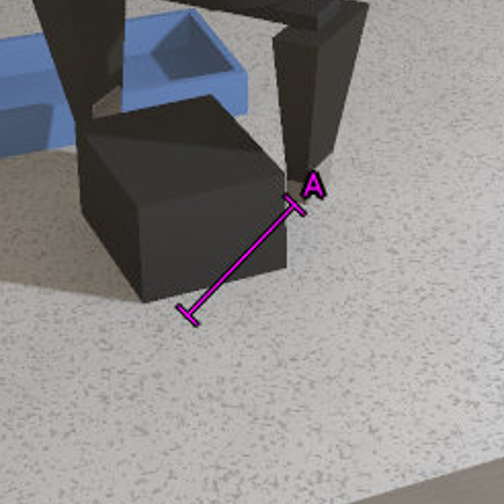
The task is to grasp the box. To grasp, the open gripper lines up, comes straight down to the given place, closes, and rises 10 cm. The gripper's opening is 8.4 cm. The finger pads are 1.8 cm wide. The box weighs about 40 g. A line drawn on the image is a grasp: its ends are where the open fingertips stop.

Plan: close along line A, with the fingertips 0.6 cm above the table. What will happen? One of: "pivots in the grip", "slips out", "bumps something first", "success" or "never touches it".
slips out
